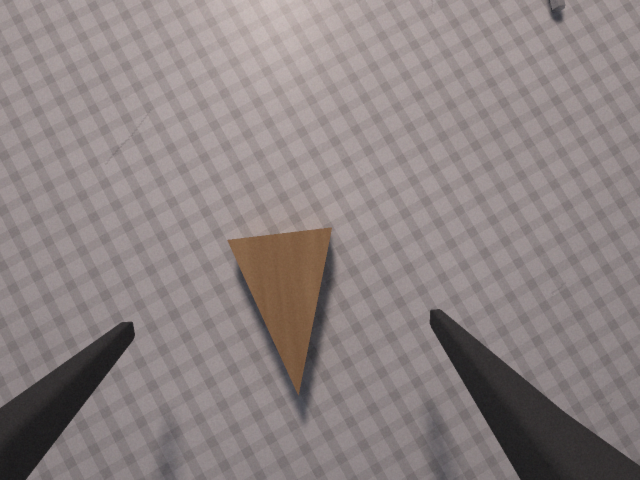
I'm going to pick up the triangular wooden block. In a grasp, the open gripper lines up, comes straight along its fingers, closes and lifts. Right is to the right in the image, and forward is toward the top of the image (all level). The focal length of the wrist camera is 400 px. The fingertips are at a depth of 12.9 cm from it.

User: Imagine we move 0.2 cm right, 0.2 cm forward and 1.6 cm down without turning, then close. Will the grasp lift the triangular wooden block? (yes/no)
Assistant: no
